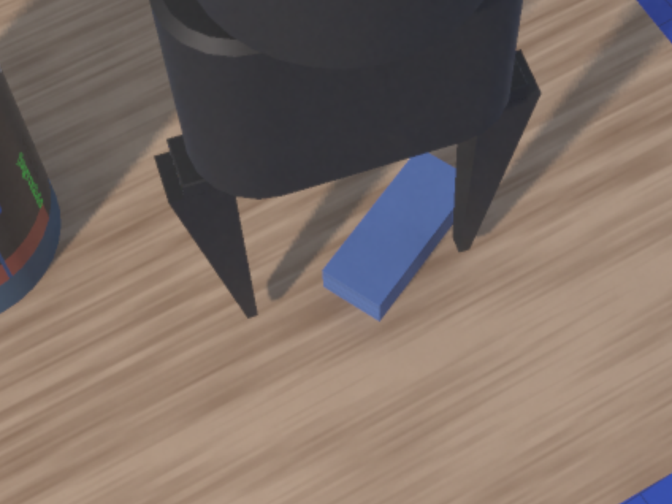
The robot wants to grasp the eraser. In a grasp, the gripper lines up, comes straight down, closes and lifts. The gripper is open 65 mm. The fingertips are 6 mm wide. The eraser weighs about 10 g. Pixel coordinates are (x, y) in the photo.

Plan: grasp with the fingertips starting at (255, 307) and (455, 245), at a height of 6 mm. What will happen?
A finger catches its edge, and pushes it aside.
